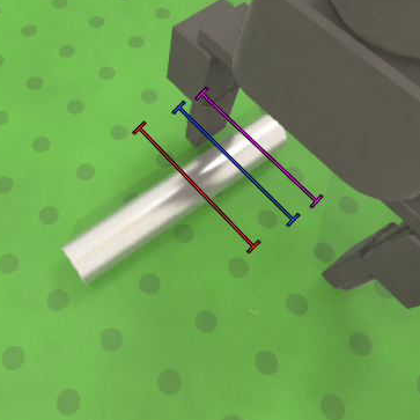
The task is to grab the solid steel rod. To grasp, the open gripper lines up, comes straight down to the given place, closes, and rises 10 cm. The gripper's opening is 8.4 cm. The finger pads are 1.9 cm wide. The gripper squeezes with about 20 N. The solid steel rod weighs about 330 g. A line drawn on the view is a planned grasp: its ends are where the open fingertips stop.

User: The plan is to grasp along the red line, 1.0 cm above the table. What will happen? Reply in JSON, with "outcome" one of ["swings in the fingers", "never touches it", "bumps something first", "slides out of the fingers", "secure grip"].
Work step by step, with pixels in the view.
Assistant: Open fingertips: (139, 127) and (253, 246)
Way in: clear.
The fingers overlap it by 1.1 cm from their tips.
Width at the pads: 2.1 cm
Once gripped, the pads press on it about 5° from head-on.
Weight: about 330 g
Center of mass: (179, 194), 0.9 cm horizontally from the middle of where it's gripped
The pads can hold that.
Answer: {"outcome": "secure grip"}
